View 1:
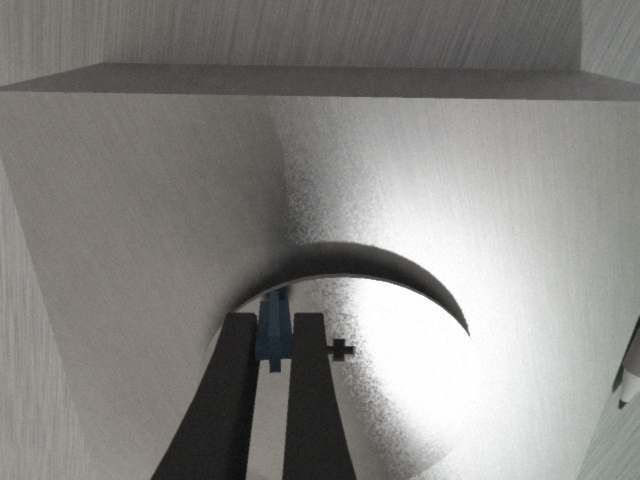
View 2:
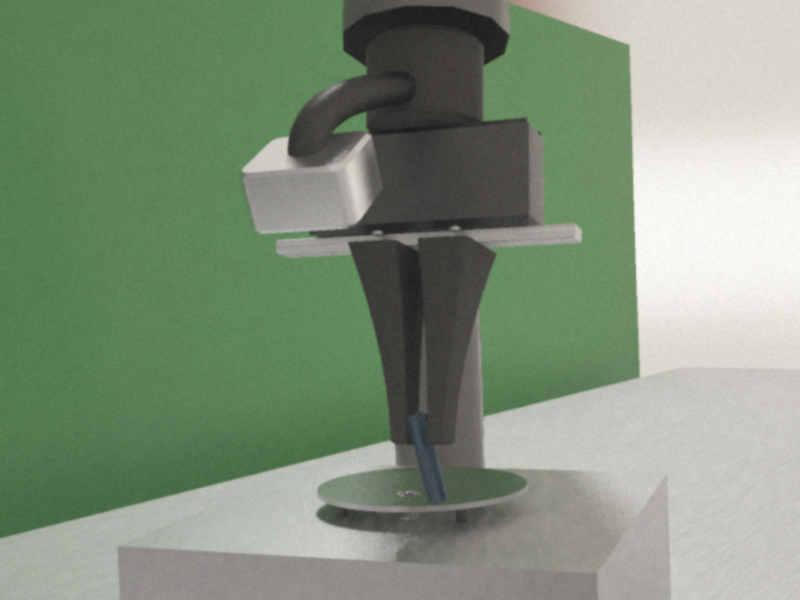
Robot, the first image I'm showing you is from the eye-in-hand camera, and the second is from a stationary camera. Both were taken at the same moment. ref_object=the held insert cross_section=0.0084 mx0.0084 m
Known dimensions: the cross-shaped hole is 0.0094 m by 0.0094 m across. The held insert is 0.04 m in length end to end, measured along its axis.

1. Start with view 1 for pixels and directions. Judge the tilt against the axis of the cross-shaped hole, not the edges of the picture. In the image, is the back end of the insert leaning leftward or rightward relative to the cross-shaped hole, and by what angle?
Rightward, 5°
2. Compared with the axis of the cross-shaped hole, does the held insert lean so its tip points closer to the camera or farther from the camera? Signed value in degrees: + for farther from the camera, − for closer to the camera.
19
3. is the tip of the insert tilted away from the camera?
yes
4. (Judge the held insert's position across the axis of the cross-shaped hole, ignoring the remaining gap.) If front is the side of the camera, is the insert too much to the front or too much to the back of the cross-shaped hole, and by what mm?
Too much to the front, 18 mm.
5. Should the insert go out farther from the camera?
Yes
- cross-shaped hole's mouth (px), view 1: (339, 351)
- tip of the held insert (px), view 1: (274, 304)
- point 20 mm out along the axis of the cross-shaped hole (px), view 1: (341, 397)
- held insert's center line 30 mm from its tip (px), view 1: (274, 338)
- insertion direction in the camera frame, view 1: [0.01, -0.44, 0.90]
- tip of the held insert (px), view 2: (438, 500)
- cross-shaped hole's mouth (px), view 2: (408, 493)
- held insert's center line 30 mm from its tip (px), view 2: (421, 436)
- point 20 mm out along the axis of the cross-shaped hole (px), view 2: (407, 448)
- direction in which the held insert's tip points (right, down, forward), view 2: [0.24, 0.93, 0.29]
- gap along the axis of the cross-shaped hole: 2 mm
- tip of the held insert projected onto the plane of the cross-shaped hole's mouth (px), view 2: (438, 503)
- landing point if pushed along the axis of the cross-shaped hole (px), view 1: (275, 301)
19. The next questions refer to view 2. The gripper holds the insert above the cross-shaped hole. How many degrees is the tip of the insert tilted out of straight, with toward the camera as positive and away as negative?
-16°
